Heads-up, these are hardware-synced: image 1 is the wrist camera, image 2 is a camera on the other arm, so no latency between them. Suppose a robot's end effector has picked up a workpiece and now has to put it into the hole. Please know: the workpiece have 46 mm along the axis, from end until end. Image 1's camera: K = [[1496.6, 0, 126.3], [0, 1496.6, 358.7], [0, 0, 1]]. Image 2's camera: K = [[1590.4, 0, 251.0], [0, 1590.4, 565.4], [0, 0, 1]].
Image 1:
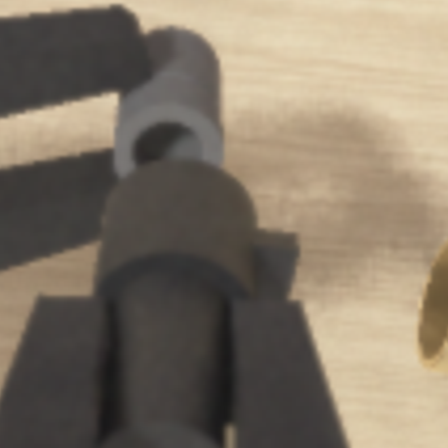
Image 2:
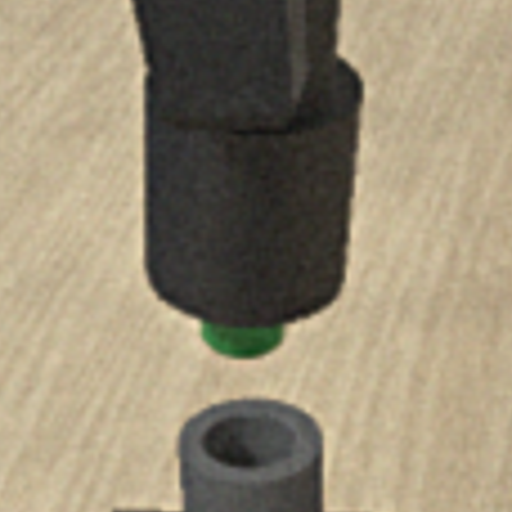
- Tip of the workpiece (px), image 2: [242, 335]
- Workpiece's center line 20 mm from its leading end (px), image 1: [174, 297]

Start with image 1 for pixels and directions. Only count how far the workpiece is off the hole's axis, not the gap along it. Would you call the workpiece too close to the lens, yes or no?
Yes

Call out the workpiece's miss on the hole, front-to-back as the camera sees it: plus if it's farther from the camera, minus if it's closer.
-0.7 mm
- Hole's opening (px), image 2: [250, 439]
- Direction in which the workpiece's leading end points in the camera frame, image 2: [-0.04, 0.73, 0.68]
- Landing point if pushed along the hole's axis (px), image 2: [246, 427]
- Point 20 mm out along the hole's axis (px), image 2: [242, 242]

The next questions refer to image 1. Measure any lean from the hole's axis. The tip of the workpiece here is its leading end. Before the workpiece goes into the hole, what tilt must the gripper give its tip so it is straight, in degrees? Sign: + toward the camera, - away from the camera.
-5°

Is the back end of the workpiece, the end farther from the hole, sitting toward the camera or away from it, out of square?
Away from it
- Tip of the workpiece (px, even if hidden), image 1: [182, 190]
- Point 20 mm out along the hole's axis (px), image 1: [166, 240]
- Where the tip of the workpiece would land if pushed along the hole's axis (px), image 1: [183, 149]
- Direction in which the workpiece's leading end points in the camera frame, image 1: [0.07, -0.64, 0.76]

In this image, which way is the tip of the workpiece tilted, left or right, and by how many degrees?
Right, 2 degrees

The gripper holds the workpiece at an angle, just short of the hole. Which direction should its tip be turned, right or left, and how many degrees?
Left, 2 degrees
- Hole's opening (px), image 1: [168, 154]
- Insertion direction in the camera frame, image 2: [0.03, 0.76, 0.65]

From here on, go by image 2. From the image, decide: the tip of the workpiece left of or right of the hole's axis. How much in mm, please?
0.3 mm left

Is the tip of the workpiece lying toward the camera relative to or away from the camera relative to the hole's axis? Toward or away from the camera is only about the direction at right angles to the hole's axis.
Away

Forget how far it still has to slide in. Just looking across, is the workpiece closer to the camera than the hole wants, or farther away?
farther away
